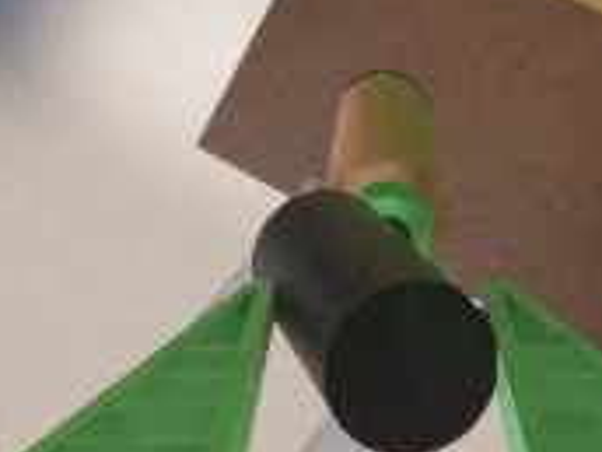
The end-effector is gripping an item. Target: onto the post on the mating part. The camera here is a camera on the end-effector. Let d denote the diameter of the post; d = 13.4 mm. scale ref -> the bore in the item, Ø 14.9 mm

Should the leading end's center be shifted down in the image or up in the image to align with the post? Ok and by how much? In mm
5.9 mm down
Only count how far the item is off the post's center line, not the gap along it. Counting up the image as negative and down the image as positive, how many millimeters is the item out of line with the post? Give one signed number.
-5.9 mm
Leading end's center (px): (322, 259)
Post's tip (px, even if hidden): (387, 247)
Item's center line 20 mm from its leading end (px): (361, 307)
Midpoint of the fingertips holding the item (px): (378, 301)
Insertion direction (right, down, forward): [0.00, -0.14, 0.99]
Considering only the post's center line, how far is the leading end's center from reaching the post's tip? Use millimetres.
Can't tell exactly from nearly end-on: about 19 to 41 mm. A look from the side would settle it.
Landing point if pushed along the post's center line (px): (329, 205)
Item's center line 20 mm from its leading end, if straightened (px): (315, 308)
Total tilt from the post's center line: 14°
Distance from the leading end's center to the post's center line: 9.7 mm
